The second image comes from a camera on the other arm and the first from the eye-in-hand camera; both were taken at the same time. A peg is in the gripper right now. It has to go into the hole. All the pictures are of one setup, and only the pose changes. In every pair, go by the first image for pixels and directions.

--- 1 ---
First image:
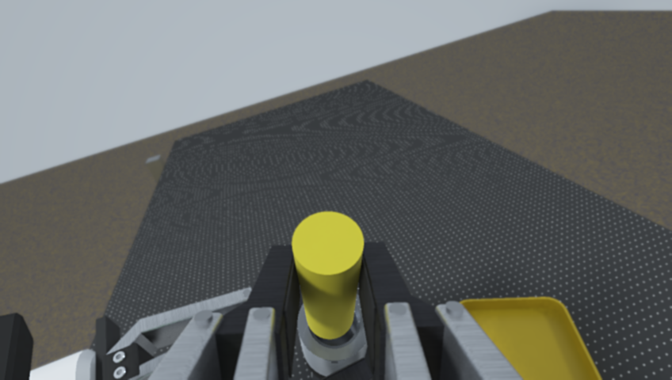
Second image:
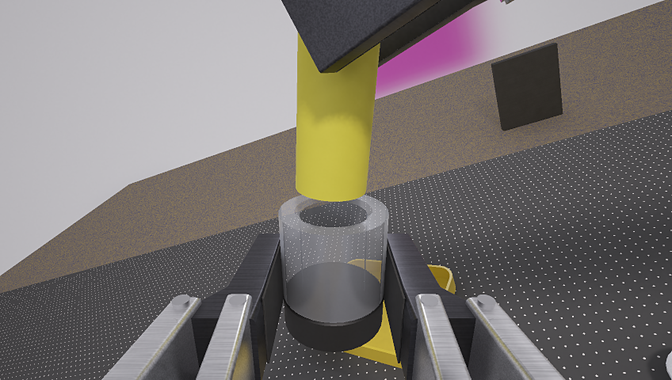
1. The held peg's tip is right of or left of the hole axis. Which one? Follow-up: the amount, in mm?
2 mm left
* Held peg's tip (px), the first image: (330, 314)

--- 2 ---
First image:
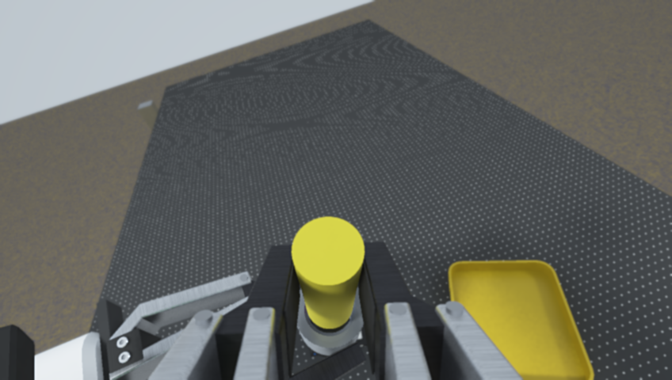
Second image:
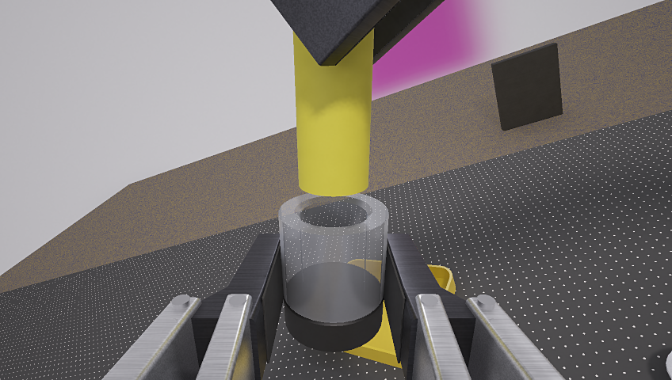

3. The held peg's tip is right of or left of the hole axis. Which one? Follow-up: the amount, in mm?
0 mm
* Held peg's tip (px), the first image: (329, 304)

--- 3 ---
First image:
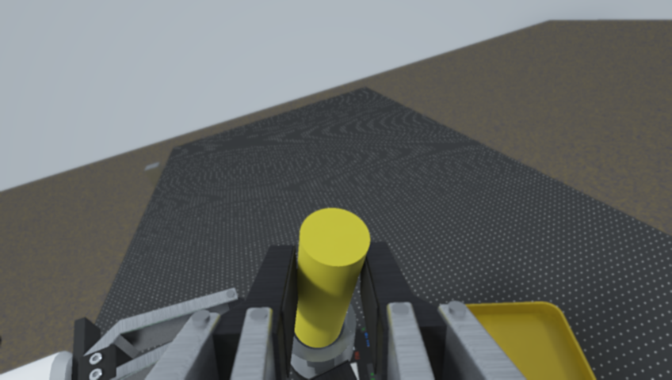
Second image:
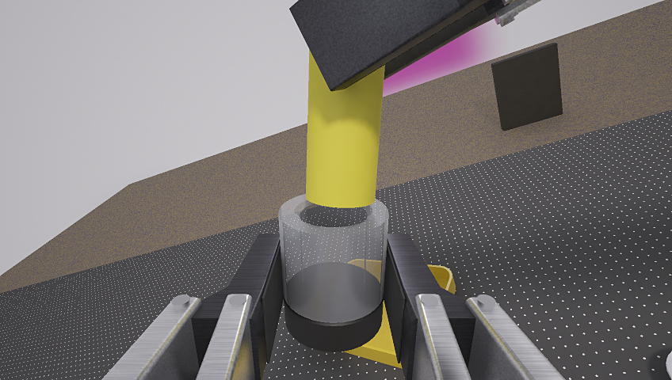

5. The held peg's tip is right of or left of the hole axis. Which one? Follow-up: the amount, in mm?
0 mm
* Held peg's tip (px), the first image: (317, 322)

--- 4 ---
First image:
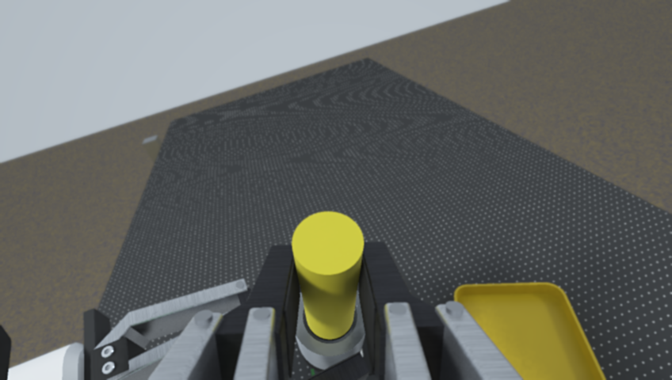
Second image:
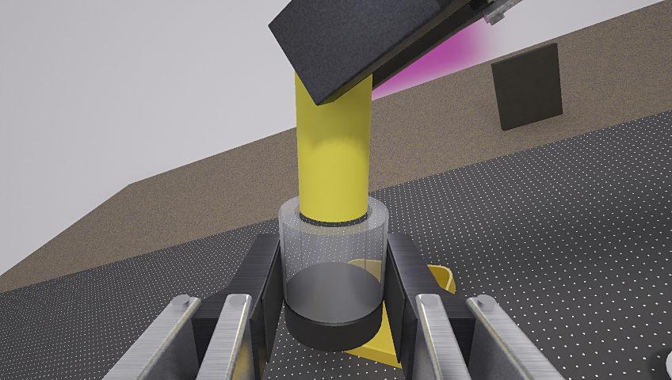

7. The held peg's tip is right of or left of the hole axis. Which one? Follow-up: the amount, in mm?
0 mm
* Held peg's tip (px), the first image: (330, 314)
